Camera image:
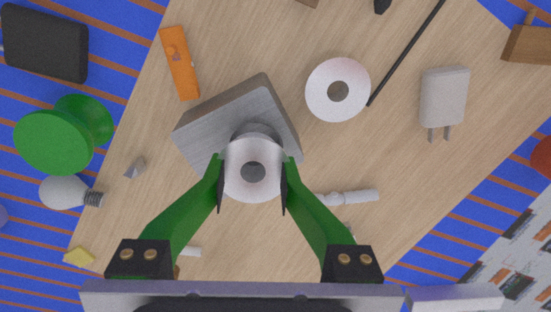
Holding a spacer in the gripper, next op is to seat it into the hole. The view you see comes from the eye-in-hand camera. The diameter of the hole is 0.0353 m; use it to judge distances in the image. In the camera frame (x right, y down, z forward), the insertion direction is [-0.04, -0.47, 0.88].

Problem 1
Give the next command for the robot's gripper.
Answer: It's lined up and straight, so push it straight in.
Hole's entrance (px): (254, 148)
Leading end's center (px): (253, 155)
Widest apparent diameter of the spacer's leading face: 52 px
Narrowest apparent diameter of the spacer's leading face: 45 px
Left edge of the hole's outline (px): (228, 147)
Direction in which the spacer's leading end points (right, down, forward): [-0.04, -0.47, 0.88]
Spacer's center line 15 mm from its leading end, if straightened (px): (253, 167)
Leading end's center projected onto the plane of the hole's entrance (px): (254, 147)
